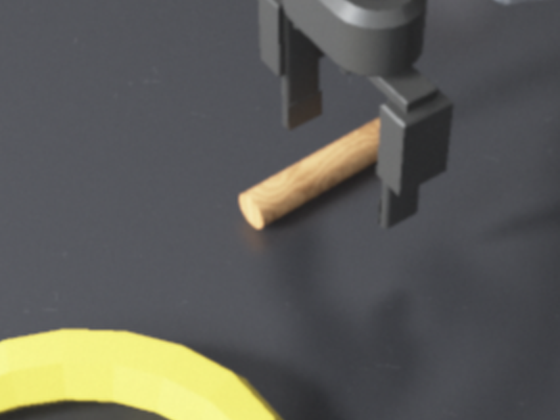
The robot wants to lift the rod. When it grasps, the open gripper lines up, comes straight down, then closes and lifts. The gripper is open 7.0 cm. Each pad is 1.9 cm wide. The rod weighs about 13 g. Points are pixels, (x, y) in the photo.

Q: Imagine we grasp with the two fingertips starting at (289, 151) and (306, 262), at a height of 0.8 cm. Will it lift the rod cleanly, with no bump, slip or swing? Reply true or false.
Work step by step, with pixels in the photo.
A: Way in: clear.
The fingers overlap it by 1.0 cm from their tips.
Width at the pads: 3.4 cm
Once gripped, the pads press on it head-on.
Weight: about 13 g
Center of mass: (323, 169), 1.7 cm horizontally from the middle of where it's gripped
The pads can hold that.
Answer: true
